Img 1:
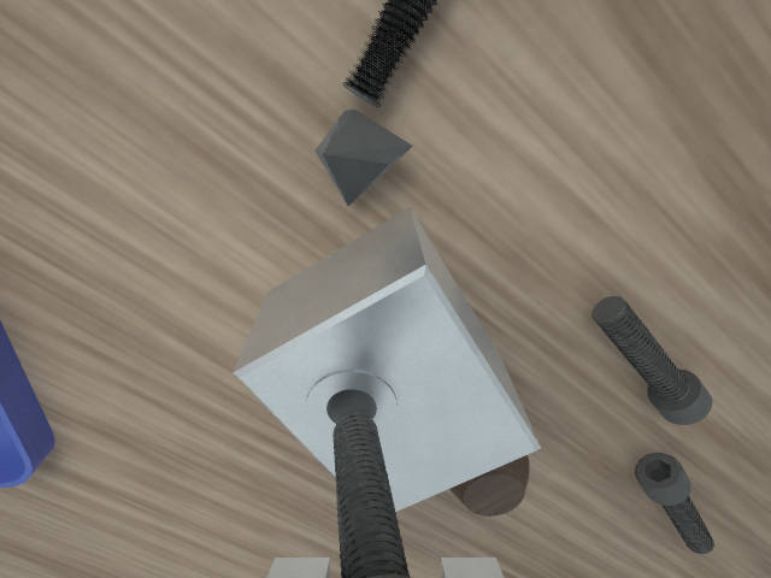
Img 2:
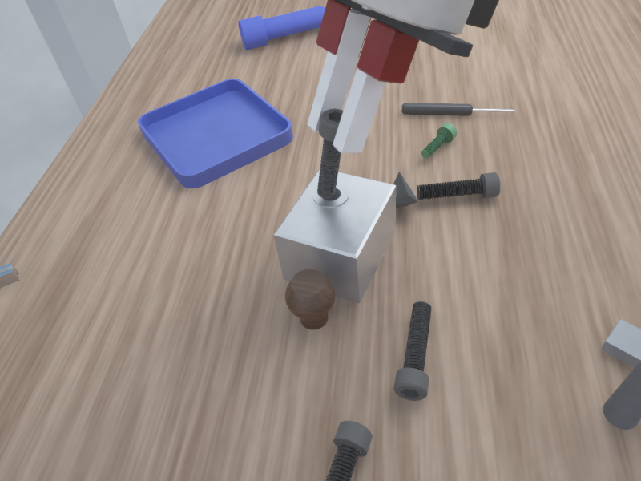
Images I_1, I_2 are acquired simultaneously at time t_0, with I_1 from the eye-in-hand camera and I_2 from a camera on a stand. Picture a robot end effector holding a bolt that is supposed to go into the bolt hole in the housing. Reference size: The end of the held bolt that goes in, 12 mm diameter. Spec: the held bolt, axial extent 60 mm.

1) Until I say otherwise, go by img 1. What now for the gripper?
Tilt the bolt's rear end 6° left and 9° away from the camera, pivoting on its leading end. Move the bolt 1.2 mm left and 4.2 mm towards the camera. Then guide it straight in.
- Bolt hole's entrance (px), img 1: (351, 409)
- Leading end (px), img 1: (355, 431)
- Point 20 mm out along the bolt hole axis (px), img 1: (348, 470)
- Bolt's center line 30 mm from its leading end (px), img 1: (367, 523)
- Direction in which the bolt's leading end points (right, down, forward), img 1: [-0.15, -0.31, 0.94]
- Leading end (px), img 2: (325, 193)
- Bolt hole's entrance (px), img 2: (331, 194)
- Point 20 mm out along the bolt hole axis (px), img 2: (328, 170)
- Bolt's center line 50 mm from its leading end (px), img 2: (334, 130)
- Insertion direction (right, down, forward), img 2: [0.10, 0.68, 0.73]
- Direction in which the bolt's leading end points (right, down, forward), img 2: [-0.09, 0.66, 0.74]
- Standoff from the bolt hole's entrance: 4.0 mm
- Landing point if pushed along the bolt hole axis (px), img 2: (326, 197)
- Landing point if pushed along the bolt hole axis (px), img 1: (355, 421)
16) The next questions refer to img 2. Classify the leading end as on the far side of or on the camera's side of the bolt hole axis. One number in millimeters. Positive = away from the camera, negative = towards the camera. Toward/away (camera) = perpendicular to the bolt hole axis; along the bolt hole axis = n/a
-2.9
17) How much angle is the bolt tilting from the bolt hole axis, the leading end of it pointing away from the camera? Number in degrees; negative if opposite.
2
